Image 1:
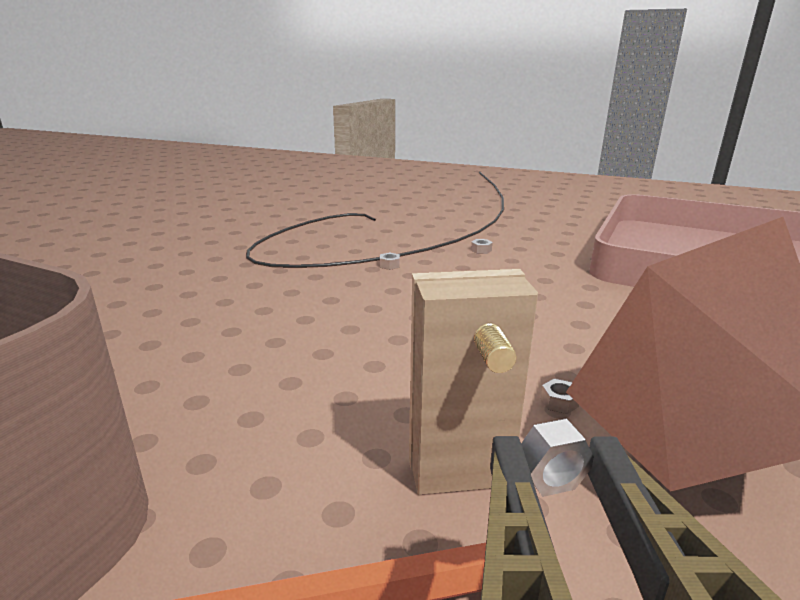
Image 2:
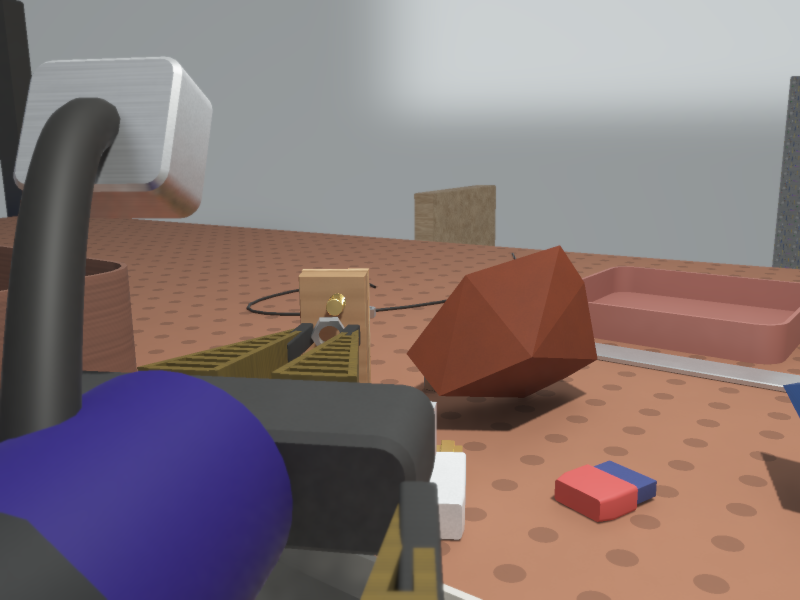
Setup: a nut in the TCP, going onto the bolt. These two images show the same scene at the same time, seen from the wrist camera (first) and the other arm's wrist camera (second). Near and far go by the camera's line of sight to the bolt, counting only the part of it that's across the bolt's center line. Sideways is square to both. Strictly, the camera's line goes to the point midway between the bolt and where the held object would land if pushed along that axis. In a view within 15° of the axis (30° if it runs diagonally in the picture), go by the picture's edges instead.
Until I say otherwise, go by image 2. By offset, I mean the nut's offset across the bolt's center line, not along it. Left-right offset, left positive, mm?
-3.0 mm

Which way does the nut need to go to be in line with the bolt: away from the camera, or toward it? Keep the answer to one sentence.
It needs to go toward the camera.

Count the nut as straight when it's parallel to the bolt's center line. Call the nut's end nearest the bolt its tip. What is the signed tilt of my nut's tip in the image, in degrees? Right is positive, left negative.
-8°

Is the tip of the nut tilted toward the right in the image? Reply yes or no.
no
